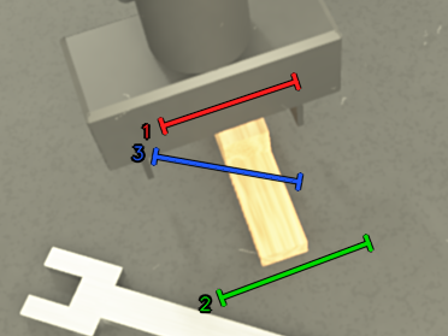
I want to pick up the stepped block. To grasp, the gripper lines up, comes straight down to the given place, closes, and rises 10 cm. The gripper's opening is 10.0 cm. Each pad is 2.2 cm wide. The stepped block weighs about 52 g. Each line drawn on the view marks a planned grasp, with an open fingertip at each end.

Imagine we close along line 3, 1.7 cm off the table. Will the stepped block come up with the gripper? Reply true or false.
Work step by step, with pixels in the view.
Open fingertips: (154, 156) and (299, 181)
Way in: clear.
The fingers overlap it by 2.2 cm from their tips.
They meet a corner or a slope.
That's too steep for friction to hold.
Answer: false
